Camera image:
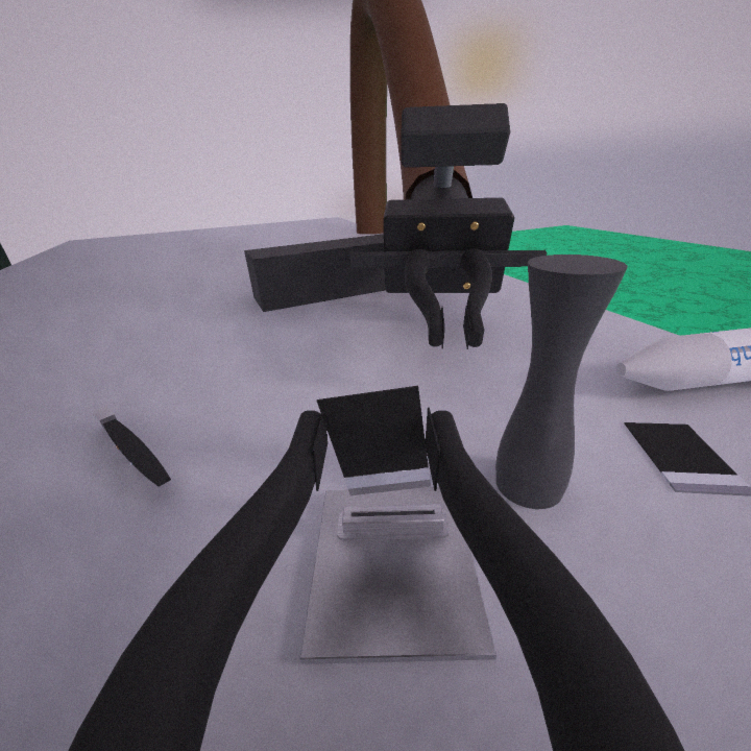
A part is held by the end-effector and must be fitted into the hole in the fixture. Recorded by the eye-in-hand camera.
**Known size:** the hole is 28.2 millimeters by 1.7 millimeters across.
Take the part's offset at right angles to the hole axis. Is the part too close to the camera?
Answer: No.
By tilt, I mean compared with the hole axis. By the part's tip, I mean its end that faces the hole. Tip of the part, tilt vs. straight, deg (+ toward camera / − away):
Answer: -10°
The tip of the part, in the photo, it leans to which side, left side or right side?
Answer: right
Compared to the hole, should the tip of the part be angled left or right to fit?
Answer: Left.
